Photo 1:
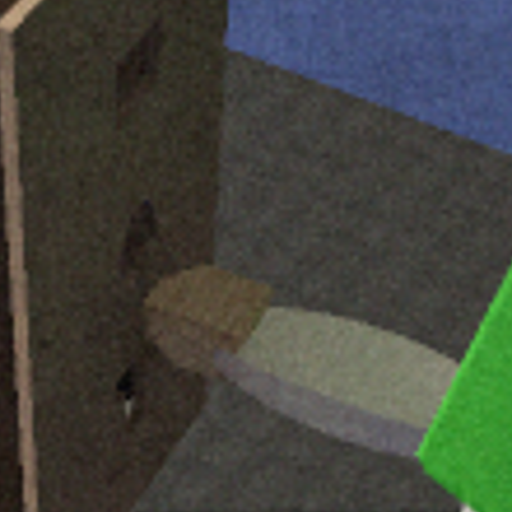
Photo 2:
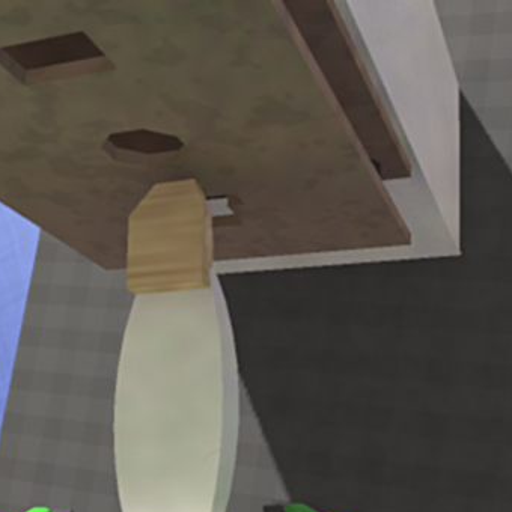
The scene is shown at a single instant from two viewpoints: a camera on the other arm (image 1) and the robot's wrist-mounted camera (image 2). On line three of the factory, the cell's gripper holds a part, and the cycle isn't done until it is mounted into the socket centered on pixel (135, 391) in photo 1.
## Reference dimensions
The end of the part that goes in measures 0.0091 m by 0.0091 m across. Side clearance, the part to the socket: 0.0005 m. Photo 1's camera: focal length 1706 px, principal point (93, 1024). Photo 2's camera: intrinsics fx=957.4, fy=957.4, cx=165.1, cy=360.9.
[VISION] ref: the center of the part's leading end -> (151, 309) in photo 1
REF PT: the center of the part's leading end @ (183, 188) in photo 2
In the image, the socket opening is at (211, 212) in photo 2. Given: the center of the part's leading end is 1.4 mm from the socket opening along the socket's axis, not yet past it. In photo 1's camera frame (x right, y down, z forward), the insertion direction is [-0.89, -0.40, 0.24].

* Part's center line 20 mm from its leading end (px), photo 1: (310, 365)
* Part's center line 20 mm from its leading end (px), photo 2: (177, 357)
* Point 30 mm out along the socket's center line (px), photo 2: (199, 446)
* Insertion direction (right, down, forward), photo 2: [0.06, -0.98, 0.21]
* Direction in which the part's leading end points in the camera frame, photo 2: [0.03, -0.98, 0.18]
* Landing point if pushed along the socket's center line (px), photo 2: (183, 177)
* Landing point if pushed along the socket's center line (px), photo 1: (140, 305)
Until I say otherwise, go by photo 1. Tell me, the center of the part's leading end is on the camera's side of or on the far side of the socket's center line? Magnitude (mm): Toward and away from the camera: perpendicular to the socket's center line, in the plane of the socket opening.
6.9 mm to the camera's side
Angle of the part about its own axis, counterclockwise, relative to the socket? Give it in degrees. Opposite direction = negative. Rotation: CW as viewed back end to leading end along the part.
0
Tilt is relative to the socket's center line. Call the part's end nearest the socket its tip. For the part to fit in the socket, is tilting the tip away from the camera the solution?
Yes
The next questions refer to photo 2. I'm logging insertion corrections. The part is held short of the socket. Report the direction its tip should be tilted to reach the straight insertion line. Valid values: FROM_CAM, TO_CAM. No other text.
FROM_CAM
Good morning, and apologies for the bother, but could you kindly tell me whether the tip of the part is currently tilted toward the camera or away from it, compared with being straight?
Toward
